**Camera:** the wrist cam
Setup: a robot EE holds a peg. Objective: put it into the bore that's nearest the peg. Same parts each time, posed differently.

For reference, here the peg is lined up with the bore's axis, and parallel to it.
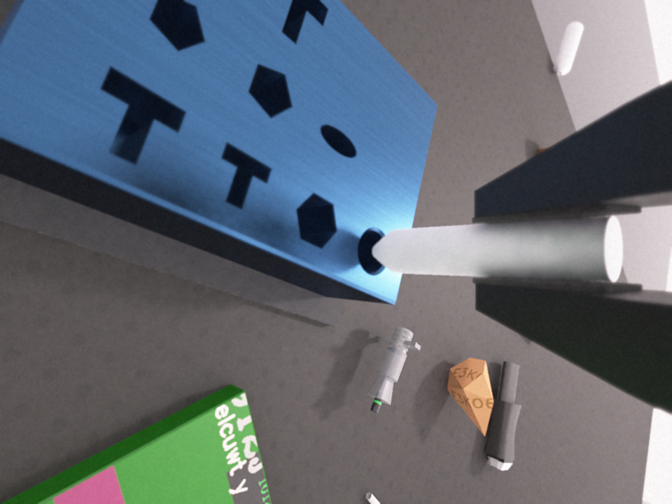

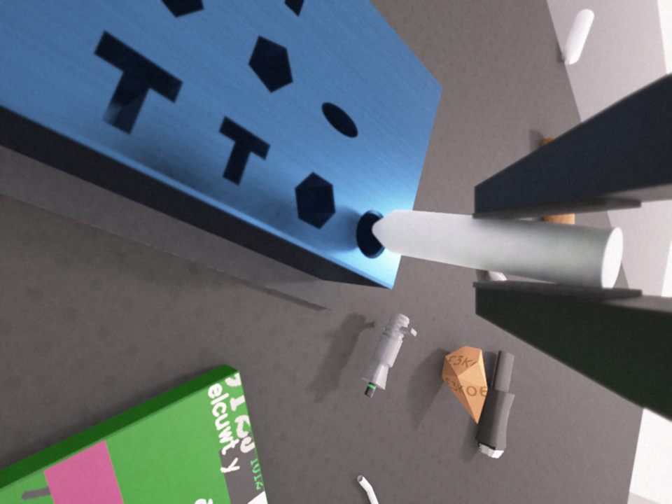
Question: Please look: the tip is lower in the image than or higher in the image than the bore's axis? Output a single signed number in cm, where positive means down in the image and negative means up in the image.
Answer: -0.19

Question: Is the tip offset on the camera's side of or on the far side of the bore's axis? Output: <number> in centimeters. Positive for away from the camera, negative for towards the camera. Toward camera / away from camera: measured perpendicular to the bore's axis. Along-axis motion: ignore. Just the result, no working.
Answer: 0.16

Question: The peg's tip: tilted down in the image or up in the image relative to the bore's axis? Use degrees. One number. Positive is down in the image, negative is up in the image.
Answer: -6

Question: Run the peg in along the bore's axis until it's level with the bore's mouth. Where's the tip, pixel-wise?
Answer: (375, 229)

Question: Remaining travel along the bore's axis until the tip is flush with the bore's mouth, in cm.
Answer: 0.04 cm
